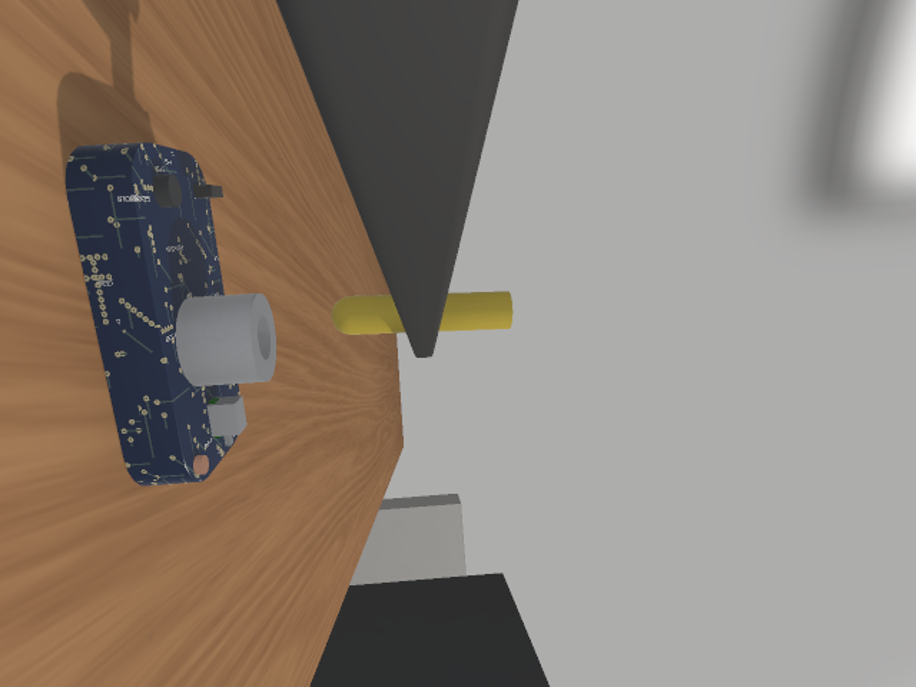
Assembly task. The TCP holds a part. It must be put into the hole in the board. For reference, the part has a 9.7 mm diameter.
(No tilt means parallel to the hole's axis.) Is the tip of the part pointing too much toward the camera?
Yes
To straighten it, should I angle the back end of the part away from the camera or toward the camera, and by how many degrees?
Toward the camera, 3 degrees
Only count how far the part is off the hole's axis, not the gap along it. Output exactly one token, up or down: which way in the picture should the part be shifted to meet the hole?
down
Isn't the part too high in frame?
Yes
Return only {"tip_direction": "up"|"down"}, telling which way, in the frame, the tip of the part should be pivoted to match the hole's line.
{"tip_direction": "down"}
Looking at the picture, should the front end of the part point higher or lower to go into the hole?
lower
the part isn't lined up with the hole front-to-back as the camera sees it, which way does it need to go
forward, toward the camera
